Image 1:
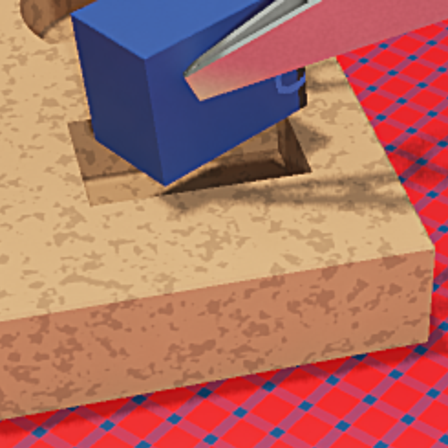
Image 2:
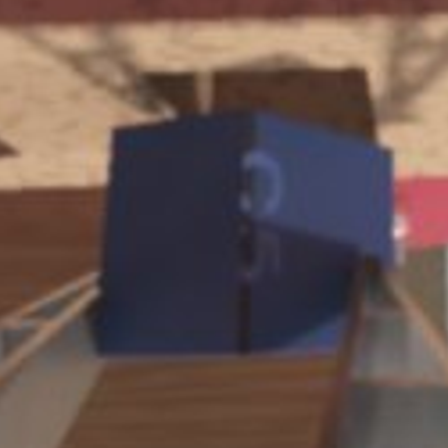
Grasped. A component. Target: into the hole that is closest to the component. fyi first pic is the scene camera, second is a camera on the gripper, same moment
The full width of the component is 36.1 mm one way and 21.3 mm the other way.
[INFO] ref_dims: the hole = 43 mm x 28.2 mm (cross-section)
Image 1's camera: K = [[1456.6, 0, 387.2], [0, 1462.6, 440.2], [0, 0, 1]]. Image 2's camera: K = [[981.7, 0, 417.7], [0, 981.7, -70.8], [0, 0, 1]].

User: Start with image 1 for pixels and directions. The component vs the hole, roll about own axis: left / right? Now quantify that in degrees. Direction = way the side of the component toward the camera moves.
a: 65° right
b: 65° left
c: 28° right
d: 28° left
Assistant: c
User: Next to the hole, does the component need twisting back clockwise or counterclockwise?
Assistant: clockwise
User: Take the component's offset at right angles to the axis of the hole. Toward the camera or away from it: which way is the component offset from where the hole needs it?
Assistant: Away
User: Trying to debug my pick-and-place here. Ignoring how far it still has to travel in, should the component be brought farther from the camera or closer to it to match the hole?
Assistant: Closer
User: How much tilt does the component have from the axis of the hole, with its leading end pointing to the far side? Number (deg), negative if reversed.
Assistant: 1
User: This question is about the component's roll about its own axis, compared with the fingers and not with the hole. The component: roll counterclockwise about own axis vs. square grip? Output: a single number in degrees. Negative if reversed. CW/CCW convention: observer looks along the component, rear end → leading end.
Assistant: 28
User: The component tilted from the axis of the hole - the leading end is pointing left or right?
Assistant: right
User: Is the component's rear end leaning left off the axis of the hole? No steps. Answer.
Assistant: yes
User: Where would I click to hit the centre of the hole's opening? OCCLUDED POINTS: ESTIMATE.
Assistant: (187, 147)
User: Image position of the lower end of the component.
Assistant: (202, 123)
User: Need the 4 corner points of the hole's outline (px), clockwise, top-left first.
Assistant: (66, 122), (276, 93), (312, 172), (89, 206)
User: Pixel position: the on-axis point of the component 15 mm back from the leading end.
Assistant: (193, 55)
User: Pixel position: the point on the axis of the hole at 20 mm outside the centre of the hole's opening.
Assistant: (181, 56)
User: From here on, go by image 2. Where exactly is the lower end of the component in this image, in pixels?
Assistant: (263, 137)
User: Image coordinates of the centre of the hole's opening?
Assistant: (276, 114)
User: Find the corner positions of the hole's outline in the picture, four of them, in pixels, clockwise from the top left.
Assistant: (139, 72), (366, 66), (379, 146), (207, 151)
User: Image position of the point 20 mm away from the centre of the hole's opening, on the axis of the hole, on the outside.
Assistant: (270, 260)
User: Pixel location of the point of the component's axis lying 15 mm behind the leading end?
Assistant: (259, 251)
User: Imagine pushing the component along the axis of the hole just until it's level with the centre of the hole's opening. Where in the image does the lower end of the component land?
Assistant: (264, 108)
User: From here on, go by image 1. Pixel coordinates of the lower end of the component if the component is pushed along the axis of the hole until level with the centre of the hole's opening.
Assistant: (203, 141)
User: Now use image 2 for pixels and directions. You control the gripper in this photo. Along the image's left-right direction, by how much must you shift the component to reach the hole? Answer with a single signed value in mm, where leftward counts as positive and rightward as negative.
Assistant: -1.7 mm
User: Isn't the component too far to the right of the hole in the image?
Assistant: No
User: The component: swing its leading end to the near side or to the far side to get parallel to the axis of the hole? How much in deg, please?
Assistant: 3° to the far side
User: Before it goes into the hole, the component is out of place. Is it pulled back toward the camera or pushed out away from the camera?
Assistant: Pulled back
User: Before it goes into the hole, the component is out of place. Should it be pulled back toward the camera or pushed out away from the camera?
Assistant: Pushed out
